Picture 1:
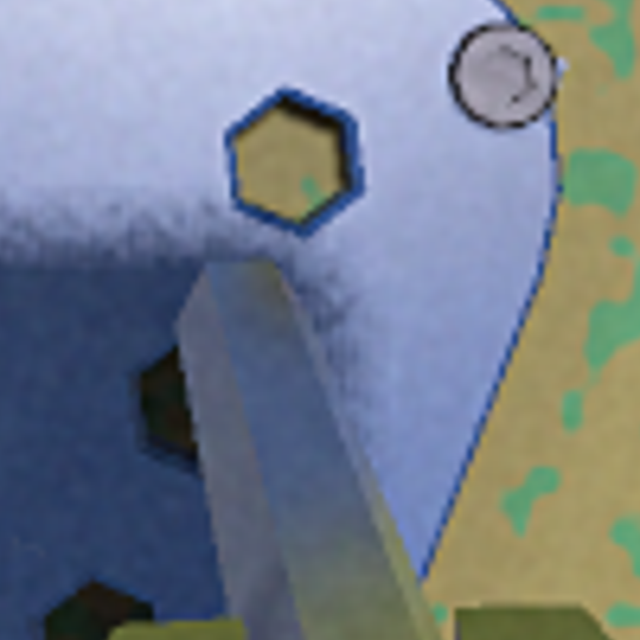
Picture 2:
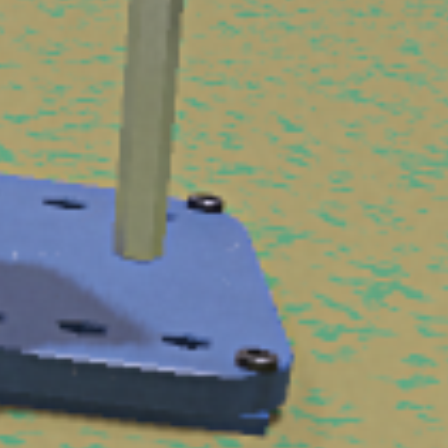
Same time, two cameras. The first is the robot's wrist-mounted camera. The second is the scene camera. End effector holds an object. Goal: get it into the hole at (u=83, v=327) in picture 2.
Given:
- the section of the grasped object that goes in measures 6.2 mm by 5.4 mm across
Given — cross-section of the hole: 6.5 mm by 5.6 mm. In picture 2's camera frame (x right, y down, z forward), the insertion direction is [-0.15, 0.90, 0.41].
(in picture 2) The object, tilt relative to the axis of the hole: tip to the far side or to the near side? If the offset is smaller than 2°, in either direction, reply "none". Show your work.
If it were straight, the object would be seen about 77° from end-on
It's seen about 74° from end-on
Its back end leans 77 - 74 = 3° to the near side, so its tip points to the far side
Answer: Far side
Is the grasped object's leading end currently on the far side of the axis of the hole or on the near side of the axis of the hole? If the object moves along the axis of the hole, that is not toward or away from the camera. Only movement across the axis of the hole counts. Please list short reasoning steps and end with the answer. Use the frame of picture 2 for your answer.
Tip at (137, 256), hole at (83, 327)
Gap along the axis ≈ 9.4 mm
Pushed straight in, it lands at (127, 332)
Its miss has a component of 1.6 px to the far side
Scale that way ≈ 2.15 px/mm
Offset = 1.6 / 2.15 = 0.7 mm
Answer: Far side
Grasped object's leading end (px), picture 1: (242, 318)
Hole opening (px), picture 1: (198, 403)
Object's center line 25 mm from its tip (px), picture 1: (278, 439)
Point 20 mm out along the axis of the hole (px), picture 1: (212, 464)
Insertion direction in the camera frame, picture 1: [0.03, 0.13, 0.99]
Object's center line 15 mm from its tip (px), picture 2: (146, 131)
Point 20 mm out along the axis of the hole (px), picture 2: (105, 163)
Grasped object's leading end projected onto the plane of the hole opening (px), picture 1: (233, 298)
